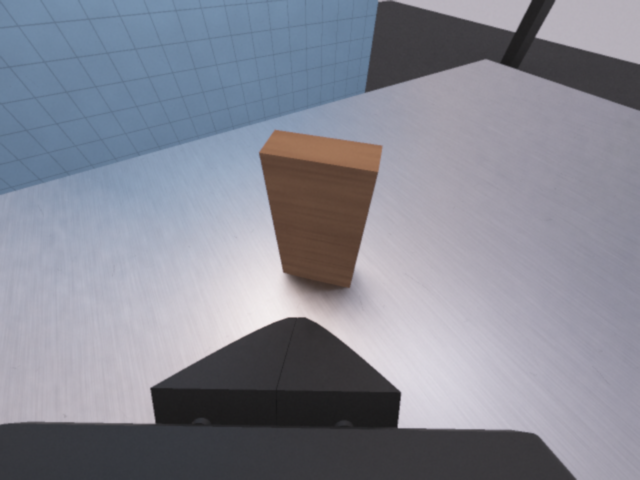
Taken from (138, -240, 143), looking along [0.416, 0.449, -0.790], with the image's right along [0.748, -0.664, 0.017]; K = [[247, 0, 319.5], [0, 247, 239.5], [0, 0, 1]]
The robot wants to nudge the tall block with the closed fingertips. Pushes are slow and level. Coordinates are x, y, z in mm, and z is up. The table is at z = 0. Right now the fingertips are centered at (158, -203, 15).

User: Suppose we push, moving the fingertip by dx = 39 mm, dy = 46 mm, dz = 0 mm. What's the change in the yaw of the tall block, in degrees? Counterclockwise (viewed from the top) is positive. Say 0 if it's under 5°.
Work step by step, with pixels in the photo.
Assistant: The push goes from (297, 330) to (300, 237).
In the photo, it goes mostly up.
The center of mass is at (320, 225). Projected to the push's height, it's at (319, 257).
The push's line passes left of the center of mass.
Pushing up, left of the center of mass, turns it clockwise.
Answer: -39
